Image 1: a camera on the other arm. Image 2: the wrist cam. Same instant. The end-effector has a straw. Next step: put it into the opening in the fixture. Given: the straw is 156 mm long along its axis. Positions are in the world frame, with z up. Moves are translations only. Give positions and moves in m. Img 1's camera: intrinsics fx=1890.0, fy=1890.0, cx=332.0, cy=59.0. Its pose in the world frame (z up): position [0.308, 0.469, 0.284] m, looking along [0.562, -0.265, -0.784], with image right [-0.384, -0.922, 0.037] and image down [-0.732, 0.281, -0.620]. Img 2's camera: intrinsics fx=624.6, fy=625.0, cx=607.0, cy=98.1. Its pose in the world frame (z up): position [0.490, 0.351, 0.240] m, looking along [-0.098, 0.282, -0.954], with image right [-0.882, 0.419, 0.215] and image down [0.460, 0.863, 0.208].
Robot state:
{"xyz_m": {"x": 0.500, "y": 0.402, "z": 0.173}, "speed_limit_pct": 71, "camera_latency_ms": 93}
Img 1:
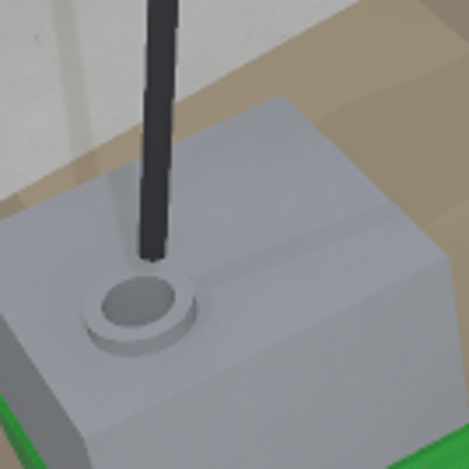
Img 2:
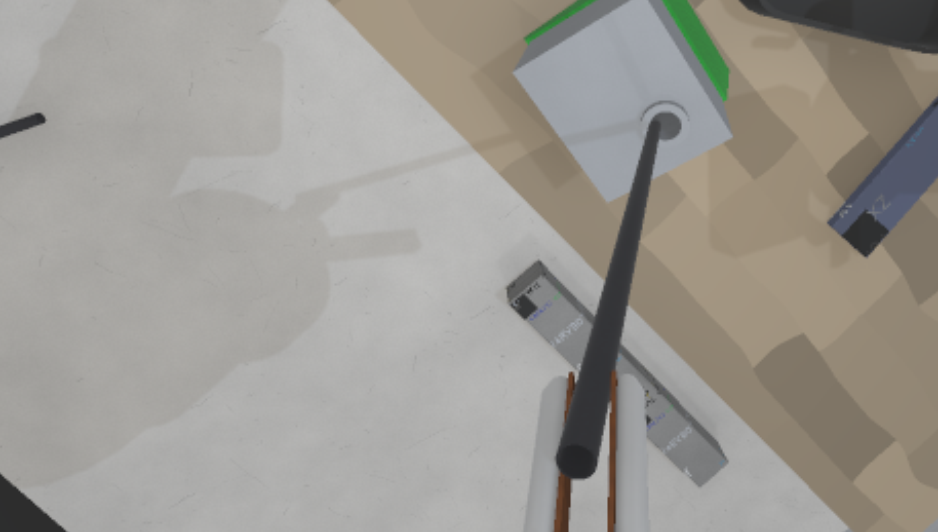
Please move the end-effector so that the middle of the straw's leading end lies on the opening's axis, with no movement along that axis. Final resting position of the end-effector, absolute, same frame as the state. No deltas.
{"x": 0.498, "y": 0.406, "z": 0.174}

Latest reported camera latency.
93 ms
